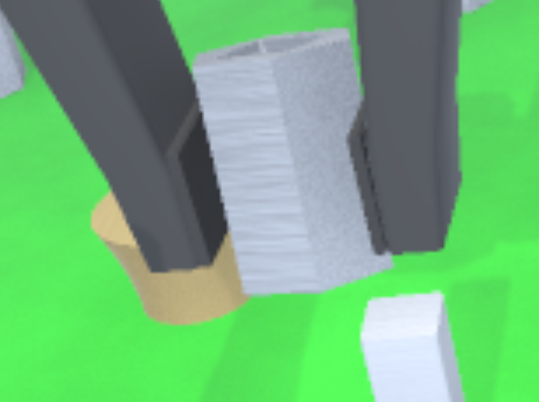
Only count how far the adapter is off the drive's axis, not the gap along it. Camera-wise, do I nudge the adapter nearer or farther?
nearer
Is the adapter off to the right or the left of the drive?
It's off to the left.
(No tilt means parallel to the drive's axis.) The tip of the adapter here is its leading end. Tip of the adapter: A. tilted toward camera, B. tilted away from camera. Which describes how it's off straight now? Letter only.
A
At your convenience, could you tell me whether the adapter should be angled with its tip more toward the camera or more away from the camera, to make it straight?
Away
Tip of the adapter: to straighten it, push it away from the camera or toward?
Away
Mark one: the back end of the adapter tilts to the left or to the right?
right
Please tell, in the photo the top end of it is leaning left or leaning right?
right
